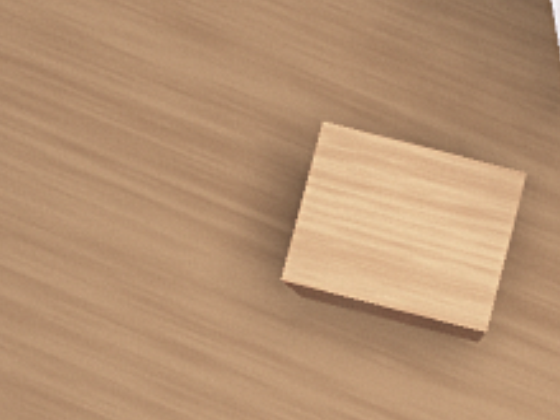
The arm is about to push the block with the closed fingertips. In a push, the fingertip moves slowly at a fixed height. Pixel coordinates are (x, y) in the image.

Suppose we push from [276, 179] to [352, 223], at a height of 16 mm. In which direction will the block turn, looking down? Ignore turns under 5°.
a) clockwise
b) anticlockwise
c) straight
c
